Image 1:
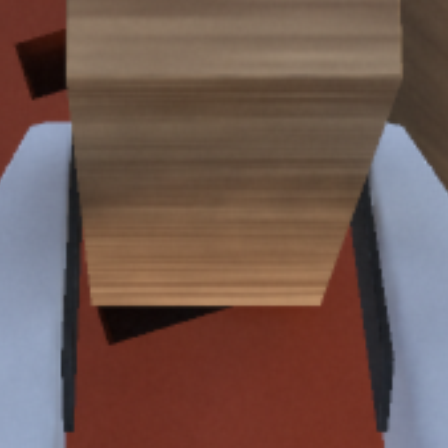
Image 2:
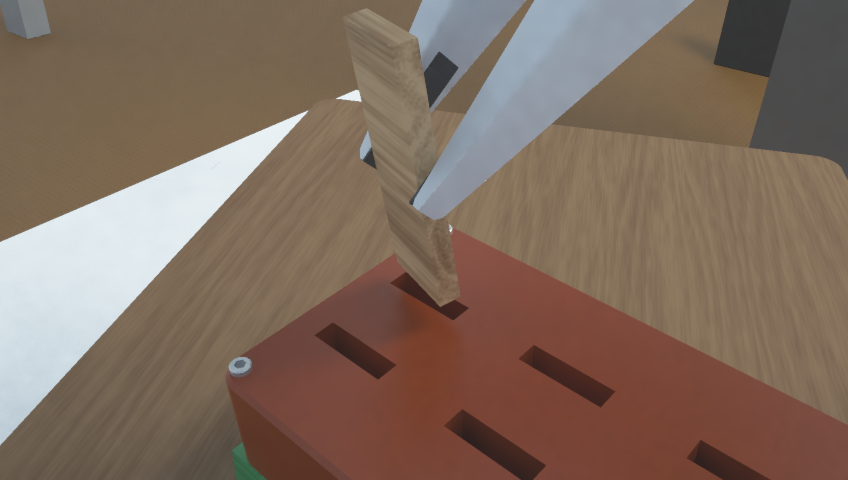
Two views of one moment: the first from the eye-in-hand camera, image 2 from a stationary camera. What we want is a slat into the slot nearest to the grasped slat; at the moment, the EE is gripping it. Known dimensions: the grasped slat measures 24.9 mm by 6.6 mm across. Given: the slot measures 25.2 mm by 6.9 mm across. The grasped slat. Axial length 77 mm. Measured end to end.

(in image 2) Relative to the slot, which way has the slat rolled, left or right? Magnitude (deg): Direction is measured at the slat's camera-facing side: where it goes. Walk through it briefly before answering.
Across its tip, its midline runs from (418,284) to (437,274)
Matched to the slot, that would run from (420,285) to (435,272)
So it's rolled about 17° left
Answer: 17° left
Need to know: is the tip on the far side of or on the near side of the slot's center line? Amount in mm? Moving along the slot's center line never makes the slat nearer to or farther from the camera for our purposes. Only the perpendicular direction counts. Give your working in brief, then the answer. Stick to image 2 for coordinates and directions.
Tip at (428,279), slot at (428,295)
Gap along the axis ≈ 6.2 mm
Pushed straight in, it lands at (428,295)
Its miss has a component of 0.1 px to the near side
Scale that way ≈ 2.24 px/mm
Offset = 0.1 / 2.24 = 0.0 mm
Answer: 0.0 mm
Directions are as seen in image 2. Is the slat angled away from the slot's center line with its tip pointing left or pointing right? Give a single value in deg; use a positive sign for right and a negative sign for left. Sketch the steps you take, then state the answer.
Tip at (428,279)
50 mm back along its center line: (398,128)
If it were straight, that would be at (422,124)
The difference has a component of 23.9 px left
At about 4.03 px/mm, that's 23.9 / 4.03 = 5.9 mm
Its tail end leans asin(5.9 / 50) = 7° that way, so its tip points right
Answer: 7
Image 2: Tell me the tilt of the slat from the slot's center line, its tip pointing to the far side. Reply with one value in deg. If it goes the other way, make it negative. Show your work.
If it were straight, the slat would be seen about 50° from end-on
It's seen about 49° from end-on
Its tail end leans 50 - 49 = 1° to the near side, so its tip points to the far side
Answer: 1
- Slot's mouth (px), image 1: (206,282)
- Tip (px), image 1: (205,276)
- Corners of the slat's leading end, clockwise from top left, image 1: (92,247), (318,247), (319,305), (91,305)
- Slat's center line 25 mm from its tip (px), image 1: (212,216)
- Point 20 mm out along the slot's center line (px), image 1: (204,260)
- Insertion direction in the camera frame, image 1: [0.04, 0.15, 0.99]
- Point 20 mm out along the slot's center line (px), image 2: (426,240)
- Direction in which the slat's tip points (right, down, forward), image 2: [0.15, 0.78, 0.61]
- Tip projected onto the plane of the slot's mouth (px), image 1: (206,282)
